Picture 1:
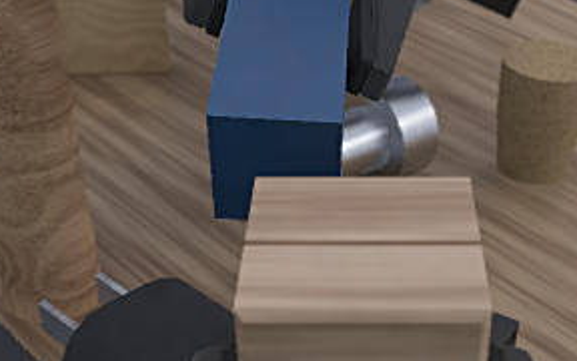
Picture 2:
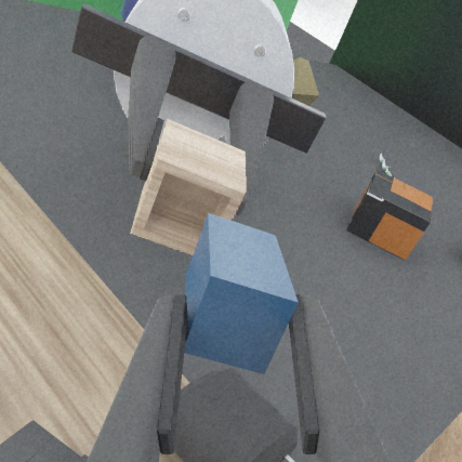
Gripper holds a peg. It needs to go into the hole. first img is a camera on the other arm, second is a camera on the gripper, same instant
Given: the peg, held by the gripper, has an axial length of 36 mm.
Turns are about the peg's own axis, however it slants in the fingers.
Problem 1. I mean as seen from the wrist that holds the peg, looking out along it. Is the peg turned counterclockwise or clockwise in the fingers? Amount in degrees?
clockwise, 20°
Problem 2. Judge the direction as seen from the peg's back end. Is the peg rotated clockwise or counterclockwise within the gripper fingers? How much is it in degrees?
clockwise, 20°
